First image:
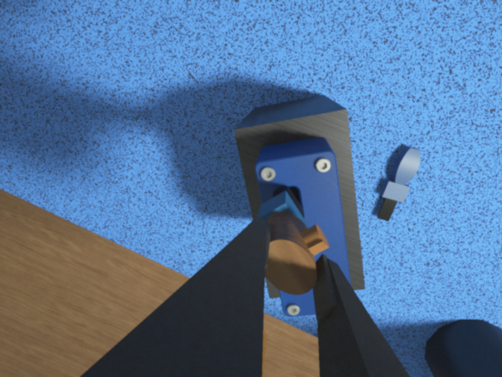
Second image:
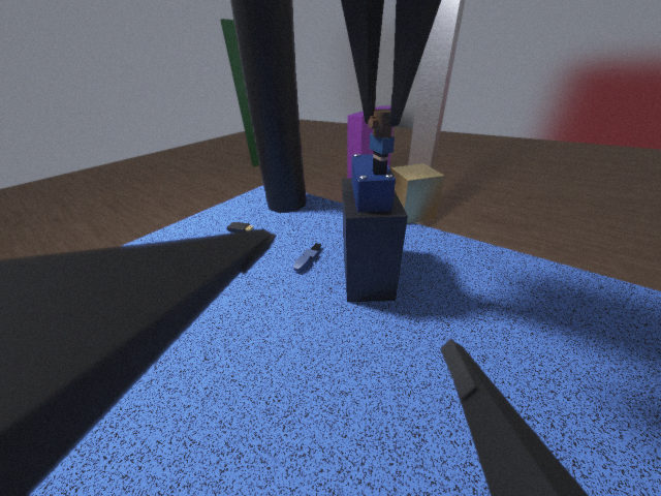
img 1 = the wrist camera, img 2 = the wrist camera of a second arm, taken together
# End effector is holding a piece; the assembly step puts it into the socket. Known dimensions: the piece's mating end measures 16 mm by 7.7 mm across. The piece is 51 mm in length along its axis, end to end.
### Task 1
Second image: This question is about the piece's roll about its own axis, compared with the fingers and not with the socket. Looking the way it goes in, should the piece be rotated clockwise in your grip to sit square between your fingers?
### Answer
No
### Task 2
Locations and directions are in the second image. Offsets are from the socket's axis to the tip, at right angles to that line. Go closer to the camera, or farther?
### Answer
Farther.
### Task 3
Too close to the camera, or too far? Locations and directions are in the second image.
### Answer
Too close.
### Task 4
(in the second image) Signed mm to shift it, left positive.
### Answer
1.3 mm
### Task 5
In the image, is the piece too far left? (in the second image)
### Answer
No
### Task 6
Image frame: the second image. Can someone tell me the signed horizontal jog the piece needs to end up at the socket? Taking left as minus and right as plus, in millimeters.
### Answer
-1.3 mm
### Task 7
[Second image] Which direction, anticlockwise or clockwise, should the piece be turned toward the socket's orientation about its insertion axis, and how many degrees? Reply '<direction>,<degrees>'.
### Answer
clockwise,22
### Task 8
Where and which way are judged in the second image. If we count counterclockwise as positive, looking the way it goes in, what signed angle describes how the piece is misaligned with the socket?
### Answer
22°
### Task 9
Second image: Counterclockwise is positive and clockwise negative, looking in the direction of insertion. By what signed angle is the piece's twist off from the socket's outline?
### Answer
+22°
